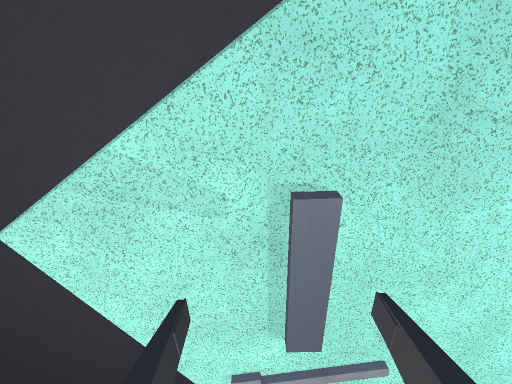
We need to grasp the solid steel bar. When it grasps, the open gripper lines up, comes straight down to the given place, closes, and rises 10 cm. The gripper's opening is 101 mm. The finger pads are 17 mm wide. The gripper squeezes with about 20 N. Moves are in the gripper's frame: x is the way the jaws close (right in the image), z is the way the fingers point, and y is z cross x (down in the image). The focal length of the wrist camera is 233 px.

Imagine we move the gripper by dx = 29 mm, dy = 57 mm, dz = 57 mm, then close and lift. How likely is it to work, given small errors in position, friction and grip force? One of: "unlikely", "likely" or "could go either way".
likely

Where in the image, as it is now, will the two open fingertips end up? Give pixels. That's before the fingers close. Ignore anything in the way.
[249, 298] and [365, 294]

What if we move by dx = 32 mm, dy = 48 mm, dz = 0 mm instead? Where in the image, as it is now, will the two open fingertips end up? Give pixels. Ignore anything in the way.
[251, 361] and [411, 357]

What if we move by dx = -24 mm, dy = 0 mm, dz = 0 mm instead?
[145, 310] and [329, 304]
